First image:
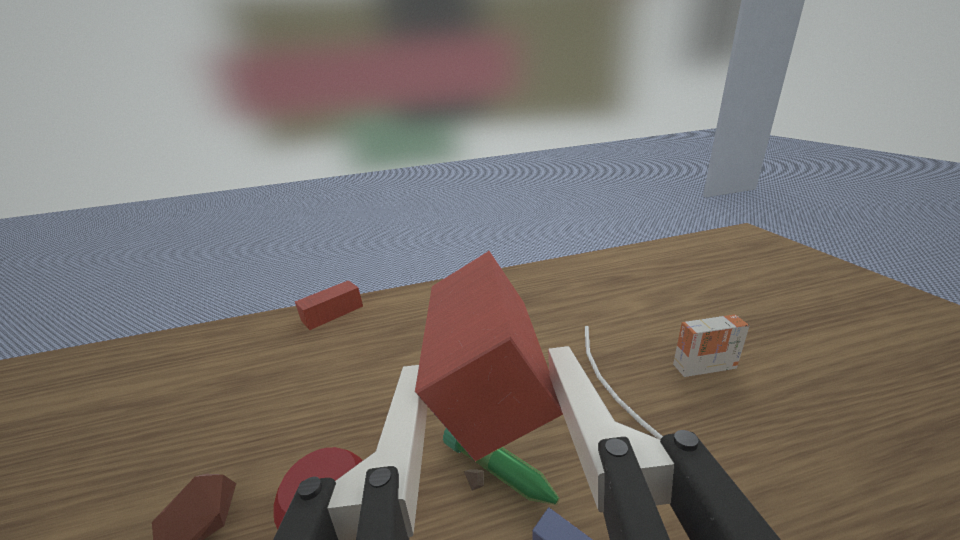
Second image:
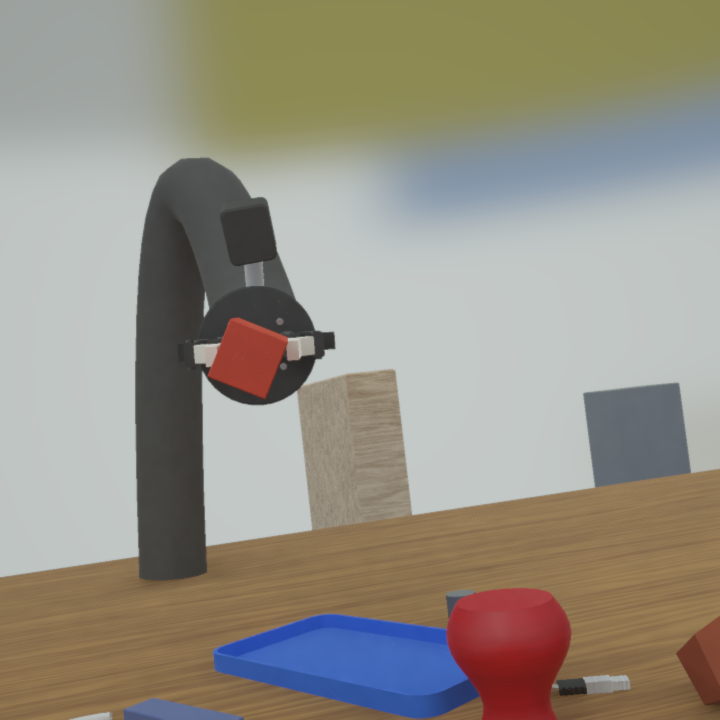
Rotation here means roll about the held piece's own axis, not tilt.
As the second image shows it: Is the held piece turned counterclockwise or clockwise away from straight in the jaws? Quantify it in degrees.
Clockwise, 26.3 degrees

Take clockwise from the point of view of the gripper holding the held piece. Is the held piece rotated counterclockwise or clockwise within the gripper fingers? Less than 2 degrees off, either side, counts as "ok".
Counterclockwise

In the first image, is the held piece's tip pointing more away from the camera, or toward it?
Away

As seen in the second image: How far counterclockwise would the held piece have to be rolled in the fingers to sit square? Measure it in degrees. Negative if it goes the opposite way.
+26.3
